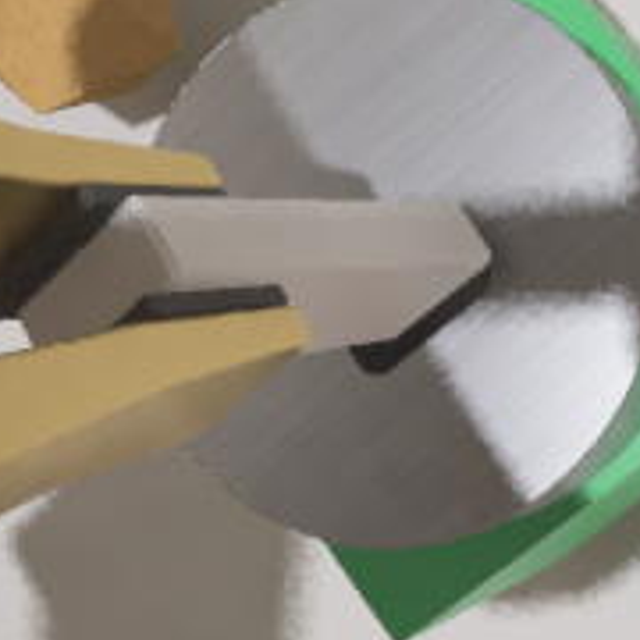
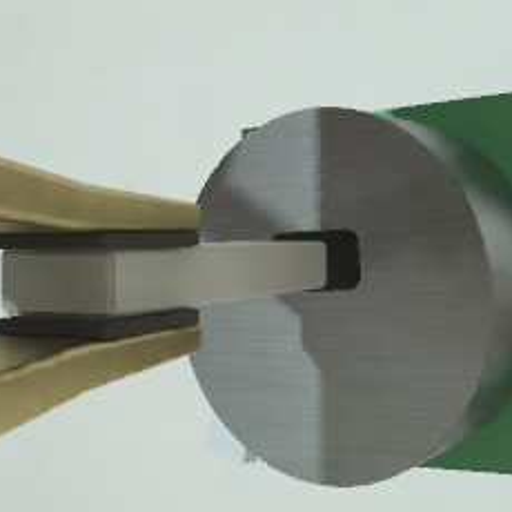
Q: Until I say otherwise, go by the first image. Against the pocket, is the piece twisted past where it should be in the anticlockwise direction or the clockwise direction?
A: clockwise
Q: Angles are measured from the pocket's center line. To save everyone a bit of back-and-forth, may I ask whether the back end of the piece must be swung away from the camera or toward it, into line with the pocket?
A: Toward
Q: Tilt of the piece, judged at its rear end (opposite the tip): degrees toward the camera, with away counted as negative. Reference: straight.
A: -6.4°
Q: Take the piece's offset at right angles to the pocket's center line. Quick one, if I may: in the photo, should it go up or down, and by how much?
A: Down, 3.8 mm
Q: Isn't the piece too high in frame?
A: Yes
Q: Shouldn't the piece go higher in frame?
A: No
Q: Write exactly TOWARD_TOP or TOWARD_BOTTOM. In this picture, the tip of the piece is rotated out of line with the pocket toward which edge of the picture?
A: TOWARD_TOP
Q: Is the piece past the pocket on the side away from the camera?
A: No
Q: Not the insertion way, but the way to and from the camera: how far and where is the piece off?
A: 3.1 mm too close to the camera
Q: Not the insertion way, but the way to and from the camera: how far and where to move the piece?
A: 3.1 mm farther from the camera
